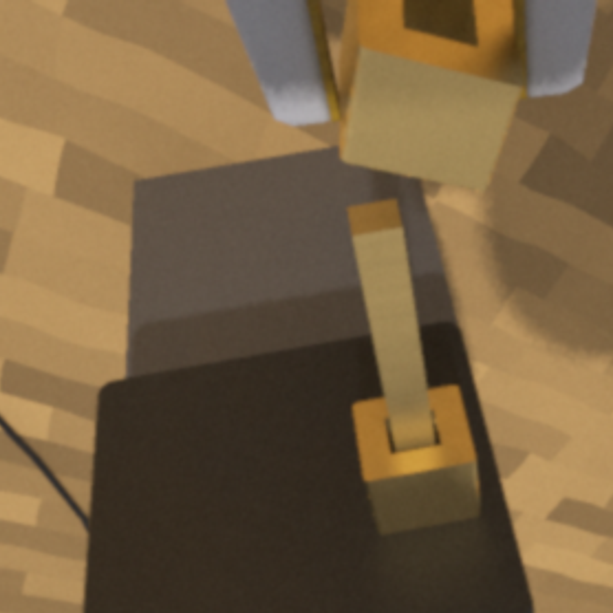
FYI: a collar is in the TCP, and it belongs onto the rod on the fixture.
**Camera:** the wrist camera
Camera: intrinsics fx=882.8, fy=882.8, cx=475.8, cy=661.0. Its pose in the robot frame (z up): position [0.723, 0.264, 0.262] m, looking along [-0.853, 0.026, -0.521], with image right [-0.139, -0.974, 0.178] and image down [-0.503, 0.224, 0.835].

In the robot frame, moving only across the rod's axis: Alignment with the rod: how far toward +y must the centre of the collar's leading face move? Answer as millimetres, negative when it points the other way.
6.8
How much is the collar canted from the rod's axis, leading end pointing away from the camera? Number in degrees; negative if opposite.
11
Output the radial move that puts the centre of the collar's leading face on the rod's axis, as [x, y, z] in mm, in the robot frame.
[0.5, 6.8, 4.3]
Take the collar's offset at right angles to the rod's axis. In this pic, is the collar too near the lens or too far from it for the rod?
Too far
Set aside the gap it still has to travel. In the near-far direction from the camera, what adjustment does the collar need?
Move it nearer the camera.
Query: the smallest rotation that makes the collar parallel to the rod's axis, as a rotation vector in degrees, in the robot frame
[1, 11, 19]
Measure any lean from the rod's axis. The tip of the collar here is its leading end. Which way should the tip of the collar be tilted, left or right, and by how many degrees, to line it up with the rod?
Right, 19 degrees
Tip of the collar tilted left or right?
Left
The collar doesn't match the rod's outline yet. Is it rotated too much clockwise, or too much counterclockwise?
It's rotated too much clockwise.
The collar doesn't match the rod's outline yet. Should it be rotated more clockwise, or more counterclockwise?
It should be rotated more counterclockwise.
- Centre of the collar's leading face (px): (412, 126)
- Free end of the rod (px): (374, 217)
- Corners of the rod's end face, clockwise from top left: (347, 207), (395, 198), (402, 227), (352, 236)
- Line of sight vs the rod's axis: 59°
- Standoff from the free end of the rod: 8.2 mm
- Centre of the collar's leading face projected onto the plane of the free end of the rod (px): (420, 189)
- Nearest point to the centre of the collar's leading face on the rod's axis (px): (363, 153)
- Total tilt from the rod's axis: 22°
